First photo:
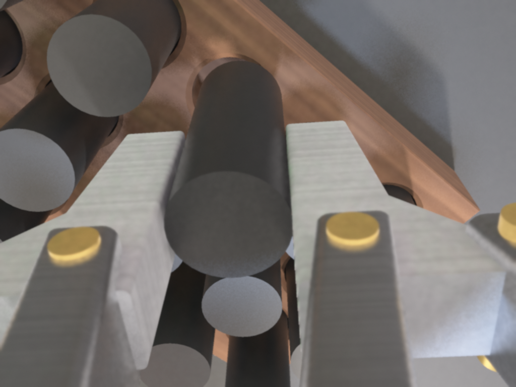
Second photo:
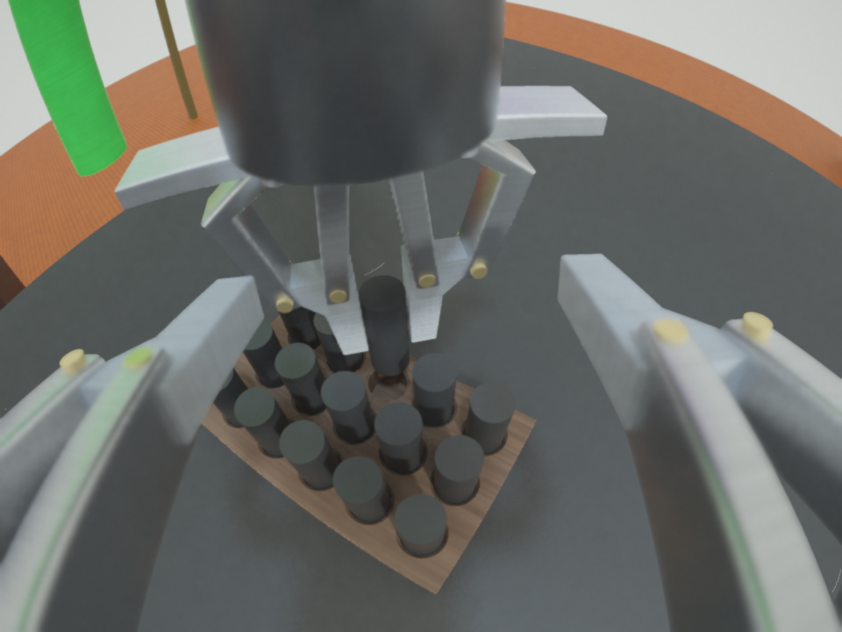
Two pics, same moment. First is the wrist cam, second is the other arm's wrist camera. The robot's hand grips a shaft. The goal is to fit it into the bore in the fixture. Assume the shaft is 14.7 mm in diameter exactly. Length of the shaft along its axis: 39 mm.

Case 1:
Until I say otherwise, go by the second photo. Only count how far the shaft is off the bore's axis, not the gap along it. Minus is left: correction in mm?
-2.6 mm
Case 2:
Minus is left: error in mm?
2.6 mm
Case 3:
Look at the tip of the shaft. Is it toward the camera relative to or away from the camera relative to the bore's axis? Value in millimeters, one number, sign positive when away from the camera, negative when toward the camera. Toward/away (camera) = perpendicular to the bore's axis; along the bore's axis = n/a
3.2
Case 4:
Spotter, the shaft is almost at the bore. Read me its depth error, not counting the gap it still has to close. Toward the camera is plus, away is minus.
-3.2 mm
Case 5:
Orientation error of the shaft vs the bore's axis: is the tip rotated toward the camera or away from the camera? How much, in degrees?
away, 1 degree
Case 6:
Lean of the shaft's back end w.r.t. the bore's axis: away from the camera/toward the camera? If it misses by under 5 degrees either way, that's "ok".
ok
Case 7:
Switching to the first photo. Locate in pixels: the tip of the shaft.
[240, 101]
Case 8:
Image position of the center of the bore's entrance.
[230, 97]
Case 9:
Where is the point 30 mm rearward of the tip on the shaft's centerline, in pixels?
[232, 188]
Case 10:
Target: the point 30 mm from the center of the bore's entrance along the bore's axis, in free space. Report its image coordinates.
[219, 167]
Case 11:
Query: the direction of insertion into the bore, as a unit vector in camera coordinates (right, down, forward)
[0.01, -0.50, 0.87]
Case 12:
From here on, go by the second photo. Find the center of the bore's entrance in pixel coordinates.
[387, 381]
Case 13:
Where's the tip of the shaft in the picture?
[390, 359]
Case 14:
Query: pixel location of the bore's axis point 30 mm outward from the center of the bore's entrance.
[379, 337]
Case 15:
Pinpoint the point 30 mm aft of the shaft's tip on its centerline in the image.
[384, 310]
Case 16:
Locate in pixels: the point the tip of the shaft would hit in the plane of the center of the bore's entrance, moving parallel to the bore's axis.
[392, 373]
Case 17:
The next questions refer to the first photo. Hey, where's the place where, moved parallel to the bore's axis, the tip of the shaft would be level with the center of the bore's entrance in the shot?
[242, 81]
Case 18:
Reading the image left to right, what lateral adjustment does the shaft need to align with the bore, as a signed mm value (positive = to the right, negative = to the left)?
-1.9 mm
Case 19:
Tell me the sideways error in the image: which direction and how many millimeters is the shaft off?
Right, 1.9 mm
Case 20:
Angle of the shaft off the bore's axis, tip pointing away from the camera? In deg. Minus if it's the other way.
-1
